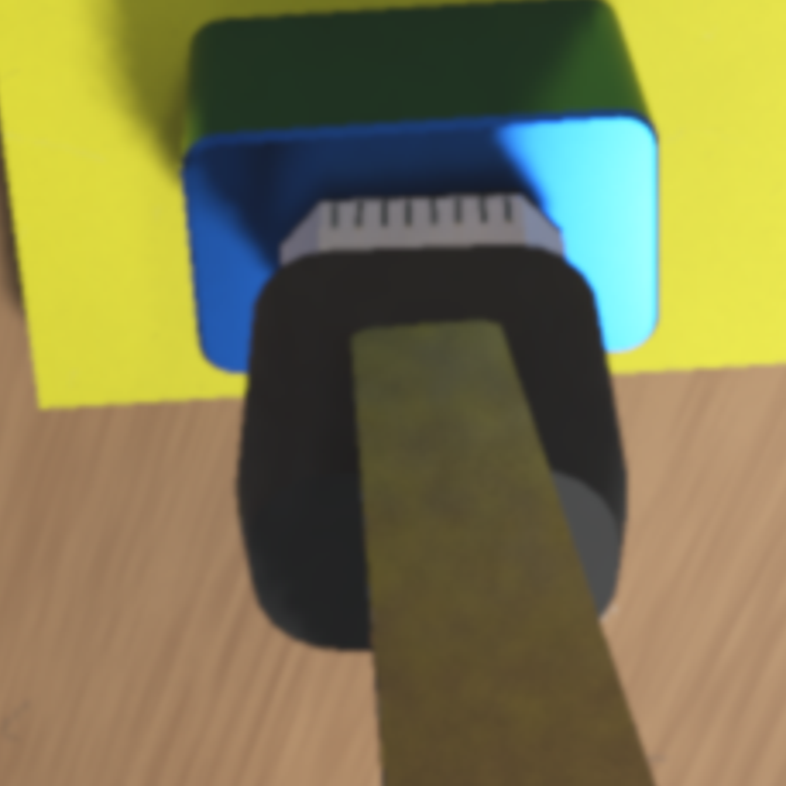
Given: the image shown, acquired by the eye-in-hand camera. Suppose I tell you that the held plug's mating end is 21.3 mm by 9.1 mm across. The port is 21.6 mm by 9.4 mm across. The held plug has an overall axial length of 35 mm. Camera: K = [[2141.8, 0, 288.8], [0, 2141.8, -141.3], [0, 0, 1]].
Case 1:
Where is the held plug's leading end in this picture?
[423, 249]

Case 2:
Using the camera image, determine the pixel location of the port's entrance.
[422, 247]

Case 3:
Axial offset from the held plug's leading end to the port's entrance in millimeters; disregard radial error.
2 mm

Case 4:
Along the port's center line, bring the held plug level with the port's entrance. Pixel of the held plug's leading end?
[421, 237]

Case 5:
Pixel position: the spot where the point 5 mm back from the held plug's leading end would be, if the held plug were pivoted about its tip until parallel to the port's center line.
[427, 287]

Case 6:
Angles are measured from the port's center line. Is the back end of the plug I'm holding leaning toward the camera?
Yes.

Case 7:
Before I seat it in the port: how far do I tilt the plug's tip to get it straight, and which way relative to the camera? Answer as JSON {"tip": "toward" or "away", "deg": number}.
{"tip": "toward", "deg": 1.9}

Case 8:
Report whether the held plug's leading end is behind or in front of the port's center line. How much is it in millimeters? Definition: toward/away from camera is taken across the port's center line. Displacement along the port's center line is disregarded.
in front, 1 mm

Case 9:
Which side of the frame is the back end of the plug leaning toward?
Left
